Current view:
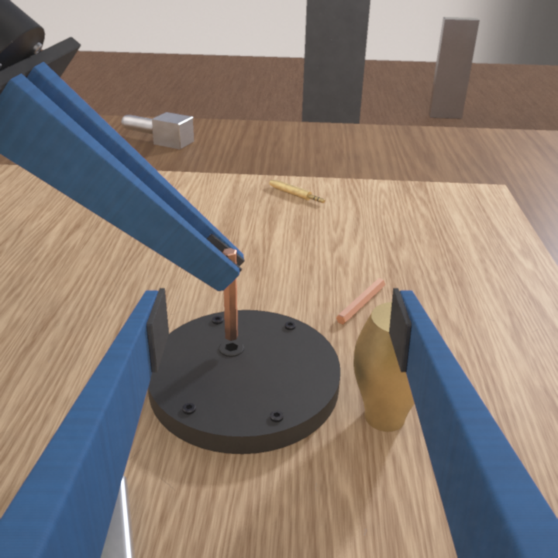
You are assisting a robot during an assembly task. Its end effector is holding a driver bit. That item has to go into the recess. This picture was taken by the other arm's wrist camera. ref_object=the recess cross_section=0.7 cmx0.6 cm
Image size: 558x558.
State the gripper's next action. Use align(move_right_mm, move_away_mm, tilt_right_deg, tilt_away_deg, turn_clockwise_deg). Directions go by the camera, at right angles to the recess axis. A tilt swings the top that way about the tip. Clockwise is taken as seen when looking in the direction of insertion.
align(-0.1, 0.0, 0, 0, 0)
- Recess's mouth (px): (231, 347)
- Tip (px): (231, 337)
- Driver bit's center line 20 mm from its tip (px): (230, 302)
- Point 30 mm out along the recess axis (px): (230, 294)
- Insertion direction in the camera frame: [-0.02, 0.85, 0.53]
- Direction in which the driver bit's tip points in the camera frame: [-0.02, 0.85, 0.53]
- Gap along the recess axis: 5.6 mm
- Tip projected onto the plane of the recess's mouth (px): (231, 347)
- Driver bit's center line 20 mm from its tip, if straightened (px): (230, 302)
